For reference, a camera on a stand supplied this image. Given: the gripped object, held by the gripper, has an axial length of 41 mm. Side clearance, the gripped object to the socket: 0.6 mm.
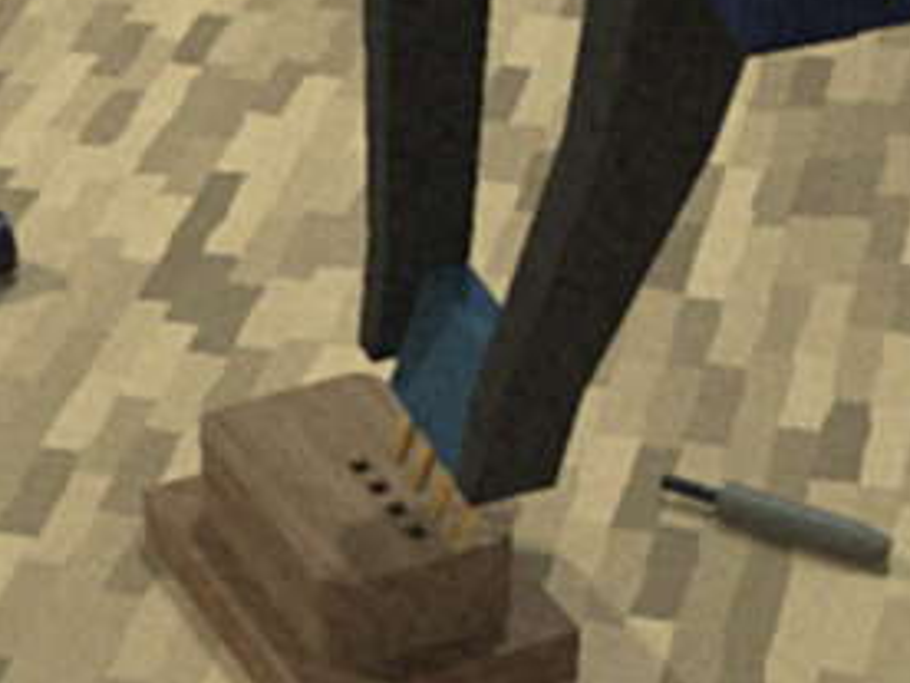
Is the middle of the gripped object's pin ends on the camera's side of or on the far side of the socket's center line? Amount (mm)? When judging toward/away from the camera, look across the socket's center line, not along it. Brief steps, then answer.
Tip at [425, 503], socket at [389, 497]
Gap along the axis ≈ 5.3 mm
Pushed straight in, it lands at [425, 526]
Its miss has a component of 29.4 px towards the camera
Scale that way ≈ 3.08 px/mm
Offset = 29.4 / 3.08 = 9.5 mm
Final answer: Camera's side, 9.5 mm

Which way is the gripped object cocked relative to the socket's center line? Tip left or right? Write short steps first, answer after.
Tip at [425, 503]
30 mm back along its center line: [474, 372]
If it were straight, that would be at [425, 360]
The difference has a component of 49.4 px right
At about 5.69 px/mm, that's 49.4 / 5.69 = 8.7 mm
Its top leans asin(8.7 / 30) = 17° that way, so its tip points left
Final answer: Left

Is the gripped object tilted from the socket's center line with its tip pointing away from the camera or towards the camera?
Away

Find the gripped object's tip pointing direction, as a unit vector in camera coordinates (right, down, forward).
[-0.29, 0.66, 0.70]

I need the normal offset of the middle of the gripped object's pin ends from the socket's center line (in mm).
11.6 mm
